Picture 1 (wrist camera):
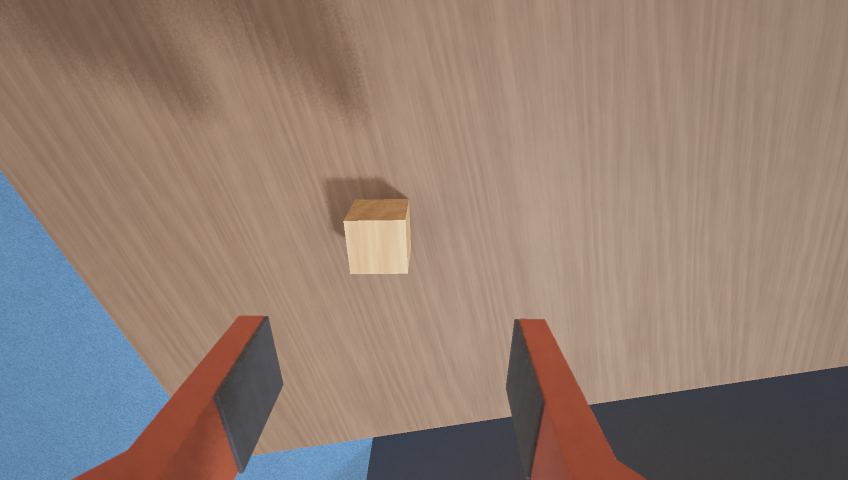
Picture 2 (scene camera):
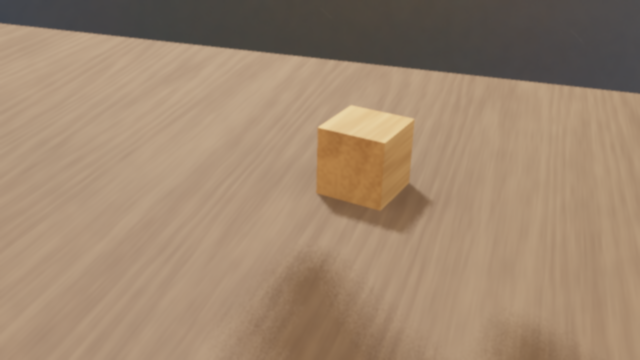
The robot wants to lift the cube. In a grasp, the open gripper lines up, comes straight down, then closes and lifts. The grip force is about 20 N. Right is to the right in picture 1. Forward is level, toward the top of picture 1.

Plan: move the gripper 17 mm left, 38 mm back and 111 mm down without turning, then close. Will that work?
Yes.

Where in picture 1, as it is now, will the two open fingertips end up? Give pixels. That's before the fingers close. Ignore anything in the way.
[329, 265] and [436, 266]

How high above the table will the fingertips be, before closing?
10 mm

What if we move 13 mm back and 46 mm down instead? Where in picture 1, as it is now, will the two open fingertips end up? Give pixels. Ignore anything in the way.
[326, 294] and [484, 296]

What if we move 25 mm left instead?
[184, 350] and [414, 353]

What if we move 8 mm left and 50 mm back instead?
[278, 470] and [468, 474]

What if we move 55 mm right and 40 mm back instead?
[477, 454] and [679, 458]

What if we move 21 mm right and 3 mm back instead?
[357, 362] and [588, 365]

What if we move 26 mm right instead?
[373, 353] and [608, 356]

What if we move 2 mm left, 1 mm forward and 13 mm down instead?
[287, 315] and [495, 318]

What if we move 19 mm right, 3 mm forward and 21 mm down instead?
[360, 297] and [558, 299]
